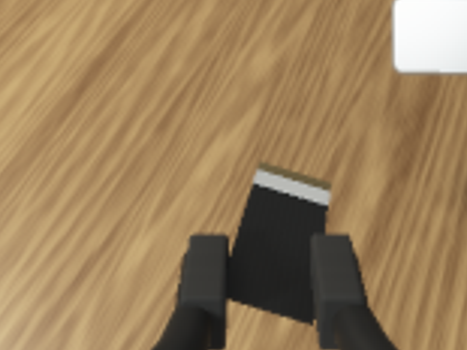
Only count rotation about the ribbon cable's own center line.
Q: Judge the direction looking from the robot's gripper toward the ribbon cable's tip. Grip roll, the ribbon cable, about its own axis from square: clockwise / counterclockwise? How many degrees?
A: 15° clockwise
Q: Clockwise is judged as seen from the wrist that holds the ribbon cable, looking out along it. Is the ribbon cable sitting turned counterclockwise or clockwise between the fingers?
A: clockwise
